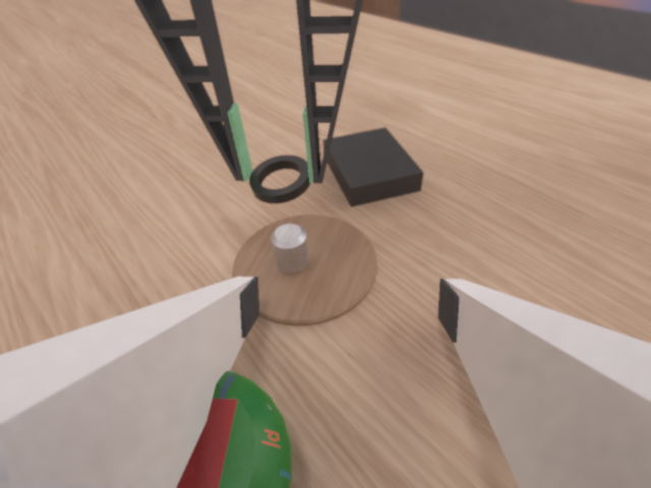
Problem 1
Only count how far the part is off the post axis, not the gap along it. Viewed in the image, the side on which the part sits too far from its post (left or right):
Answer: Right
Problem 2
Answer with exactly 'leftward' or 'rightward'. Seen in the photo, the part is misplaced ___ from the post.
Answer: rightward
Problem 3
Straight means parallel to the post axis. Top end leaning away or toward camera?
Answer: toward
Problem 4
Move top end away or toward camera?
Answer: away
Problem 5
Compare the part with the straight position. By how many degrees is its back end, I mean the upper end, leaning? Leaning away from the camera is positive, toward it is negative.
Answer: -4°
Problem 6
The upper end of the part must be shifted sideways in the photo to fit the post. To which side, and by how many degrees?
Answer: Right, 7°
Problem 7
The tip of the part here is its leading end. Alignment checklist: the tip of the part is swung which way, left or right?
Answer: right
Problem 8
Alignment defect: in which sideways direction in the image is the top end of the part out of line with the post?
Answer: Left
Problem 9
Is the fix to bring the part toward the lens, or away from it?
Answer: Toward the lens, 2 mm.
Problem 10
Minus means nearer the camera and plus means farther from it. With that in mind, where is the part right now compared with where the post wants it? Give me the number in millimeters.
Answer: +2 mm
